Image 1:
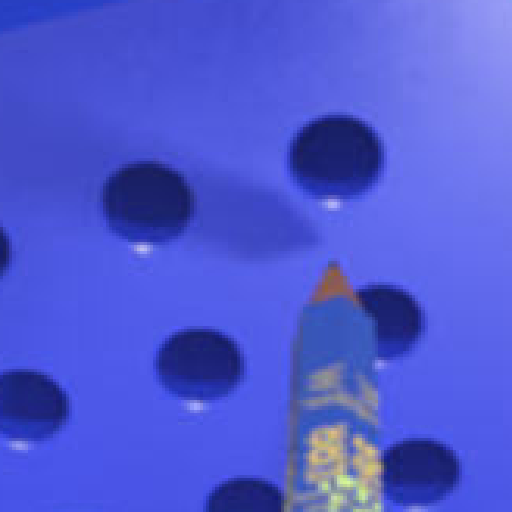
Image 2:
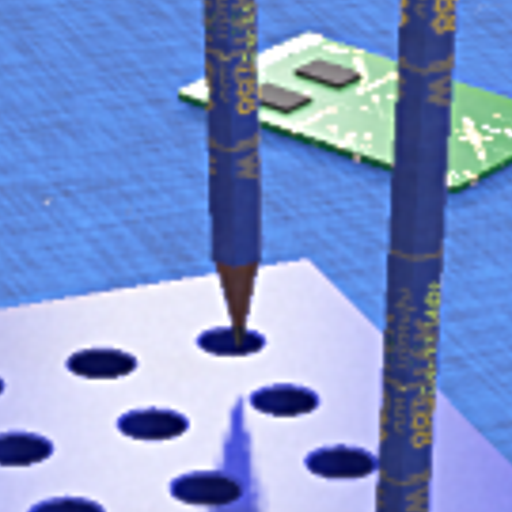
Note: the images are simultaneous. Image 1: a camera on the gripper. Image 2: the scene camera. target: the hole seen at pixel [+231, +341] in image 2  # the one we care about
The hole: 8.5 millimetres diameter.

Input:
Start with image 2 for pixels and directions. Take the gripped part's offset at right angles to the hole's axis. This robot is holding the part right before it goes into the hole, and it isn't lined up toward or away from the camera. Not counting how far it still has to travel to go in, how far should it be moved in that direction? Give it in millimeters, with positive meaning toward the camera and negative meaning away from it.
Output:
-8.7 mm

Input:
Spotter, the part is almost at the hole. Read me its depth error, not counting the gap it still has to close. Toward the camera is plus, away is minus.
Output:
+8.7 mm

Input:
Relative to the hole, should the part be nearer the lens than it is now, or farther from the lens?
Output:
Farther

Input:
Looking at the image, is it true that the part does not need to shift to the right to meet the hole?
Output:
Yes

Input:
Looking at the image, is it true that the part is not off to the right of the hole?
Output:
No

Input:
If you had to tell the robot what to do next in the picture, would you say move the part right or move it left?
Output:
I'd say move it left.

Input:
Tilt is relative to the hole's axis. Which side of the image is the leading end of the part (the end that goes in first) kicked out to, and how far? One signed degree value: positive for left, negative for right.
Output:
-3°
